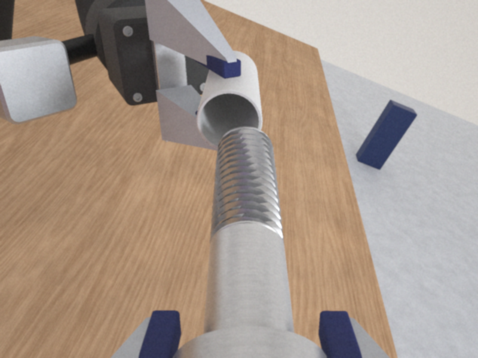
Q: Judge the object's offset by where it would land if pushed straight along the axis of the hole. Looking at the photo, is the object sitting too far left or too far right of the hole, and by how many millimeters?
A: Too far right, 5.8 mm
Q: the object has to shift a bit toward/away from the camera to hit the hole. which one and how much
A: toward, 8.8 mm
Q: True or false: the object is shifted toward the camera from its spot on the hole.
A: False
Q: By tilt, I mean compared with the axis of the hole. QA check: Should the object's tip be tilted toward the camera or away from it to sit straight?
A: The tip should be tilted 8° away from the camera.
